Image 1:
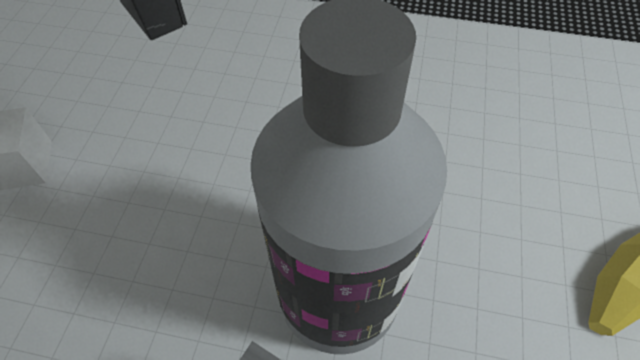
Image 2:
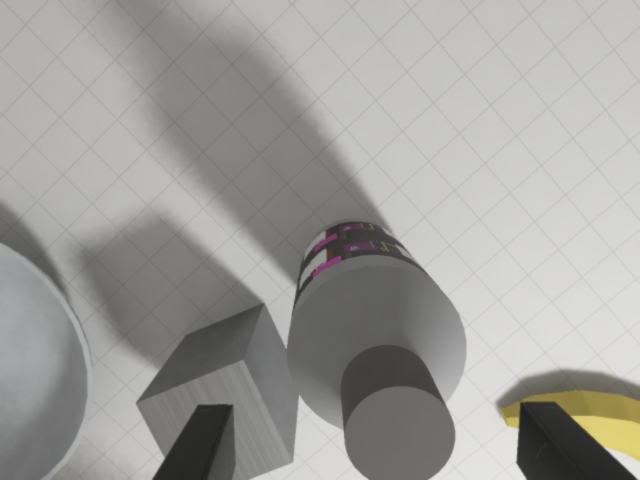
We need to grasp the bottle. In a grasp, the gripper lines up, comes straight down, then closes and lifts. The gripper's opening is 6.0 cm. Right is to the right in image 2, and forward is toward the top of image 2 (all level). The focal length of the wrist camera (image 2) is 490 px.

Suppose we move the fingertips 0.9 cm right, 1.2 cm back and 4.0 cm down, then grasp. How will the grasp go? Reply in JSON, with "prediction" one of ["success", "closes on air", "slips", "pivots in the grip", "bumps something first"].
{"prediction": "success"}

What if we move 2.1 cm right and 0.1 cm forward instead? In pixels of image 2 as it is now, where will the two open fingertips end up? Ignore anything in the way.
(333, 431) and (617, 428)

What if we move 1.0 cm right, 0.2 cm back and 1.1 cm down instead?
(286, 418) and (542, 415)

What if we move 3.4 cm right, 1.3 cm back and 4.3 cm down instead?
(372, 391) and (569, 389)
